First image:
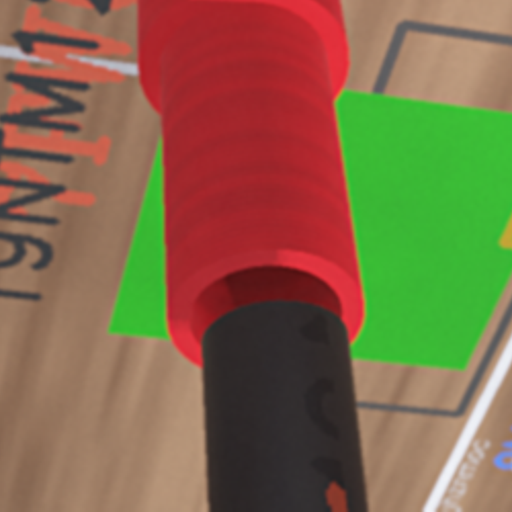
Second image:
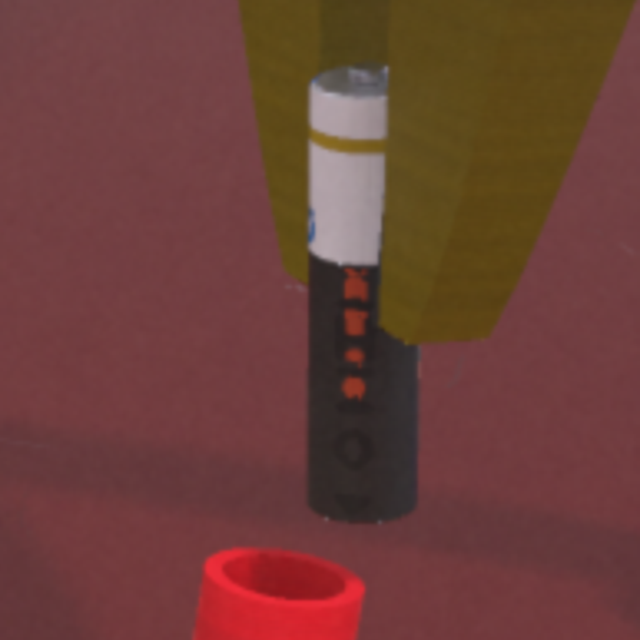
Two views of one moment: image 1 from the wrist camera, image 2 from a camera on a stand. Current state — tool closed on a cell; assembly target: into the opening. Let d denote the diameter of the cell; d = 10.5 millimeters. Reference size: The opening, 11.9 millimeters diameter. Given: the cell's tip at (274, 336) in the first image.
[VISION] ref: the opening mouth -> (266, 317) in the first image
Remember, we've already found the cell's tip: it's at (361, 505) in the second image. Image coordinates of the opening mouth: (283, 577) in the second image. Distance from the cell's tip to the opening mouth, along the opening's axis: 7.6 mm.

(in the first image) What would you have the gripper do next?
Swing the cell's rear end 9 degrees toward the viewer, pivoting on its tip. Move the cell 1 mm to the left and 7 mm away from the viewer. Then push it straight in.
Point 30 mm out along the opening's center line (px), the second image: (330, 291)
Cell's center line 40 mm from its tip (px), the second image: (367, 120)
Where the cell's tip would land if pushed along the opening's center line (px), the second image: (349, 575)
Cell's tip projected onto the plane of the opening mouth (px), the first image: (267, 256)
